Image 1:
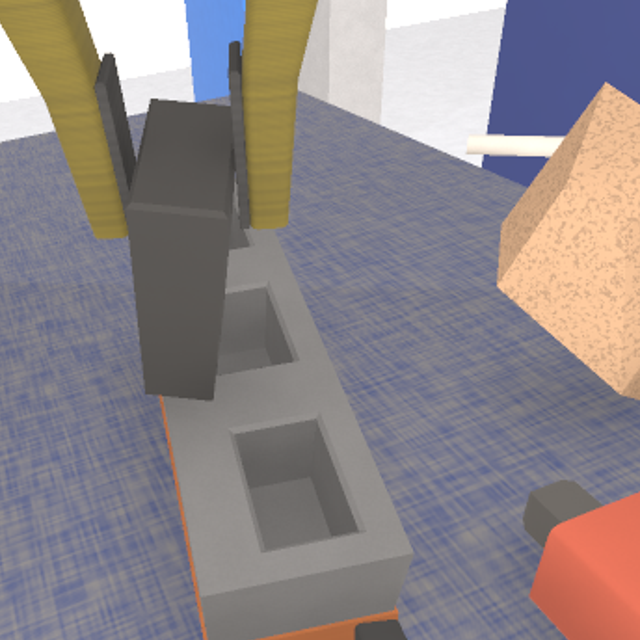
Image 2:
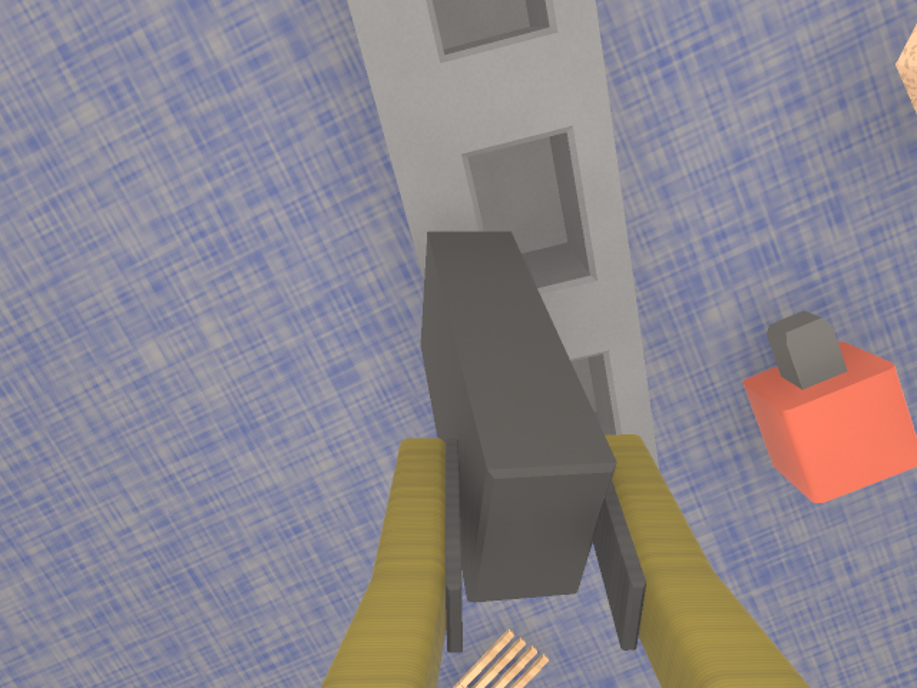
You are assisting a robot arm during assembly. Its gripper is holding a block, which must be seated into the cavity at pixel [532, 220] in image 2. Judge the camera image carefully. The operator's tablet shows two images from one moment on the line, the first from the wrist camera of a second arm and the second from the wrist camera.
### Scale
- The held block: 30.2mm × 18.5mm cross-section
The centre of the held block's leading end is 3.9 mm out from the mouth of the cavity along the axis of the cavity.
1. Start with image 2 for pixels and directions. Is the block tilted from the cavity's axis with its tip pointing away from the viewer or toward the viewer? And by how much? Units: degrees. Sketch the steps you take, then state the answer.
If it were straight, the block would be seen about 21° from end-on
It's seen about 33° from end-on
Its tail end leans 33 - 21 = 12° away from the viewer, so its tip points toward the viewer
Answer: toward, 12°

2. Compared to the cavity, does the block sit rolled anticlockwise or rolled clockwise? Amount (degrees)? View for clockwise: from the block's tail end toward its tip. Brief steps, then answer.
Across its tip, its midline runs from (427, 289) to (498, 288)
Matched to the cavity, that would run from (428, 298) to (498, 279)
So it's rolled about 17° clockwise
Answer: clockwise, 17°

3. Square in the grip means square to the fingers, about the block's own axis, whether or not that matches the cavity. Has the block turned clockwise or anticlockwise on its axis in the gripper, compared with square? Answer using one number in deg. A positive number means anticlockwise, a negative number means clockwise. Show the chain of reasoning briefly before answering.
Across its tip, its midline runs from (427, 289) to (498, 288)
Square in the fingers, that would run from (427, 292) to (498, 285)
So it's rolled about 5° clockwise
Answer: -5

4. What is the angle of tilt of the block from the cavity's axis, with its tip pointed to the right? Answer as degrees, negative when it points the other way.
-2

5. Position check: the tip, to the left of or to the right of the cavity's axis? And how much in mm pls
left, 19.9 mm

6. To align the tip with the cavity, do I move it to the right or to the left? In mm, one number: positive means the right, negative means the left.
19.9

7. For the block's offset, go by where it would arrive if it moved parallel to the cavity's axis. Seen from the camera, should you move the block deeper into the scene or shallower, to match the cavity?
Shallower

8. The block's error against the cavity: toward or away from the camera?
Away
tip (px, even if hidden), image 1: (185, 352)
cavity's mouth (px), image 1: (243, 325)
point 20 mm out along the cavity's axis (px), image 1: (241, 272)
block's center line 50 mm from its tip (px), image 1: (186, 228)
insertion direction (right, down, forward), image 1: [0.06, 0.66, 0.75]
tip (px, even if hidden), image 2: (463, 289)
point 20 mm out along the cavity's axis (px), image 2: (547, 246)
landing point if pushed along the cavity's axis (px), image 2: (462, 283)
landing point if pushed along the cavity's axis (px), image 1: (187, 361)

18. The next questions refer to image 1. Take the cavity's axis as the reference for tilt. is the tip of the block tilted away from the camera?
yes
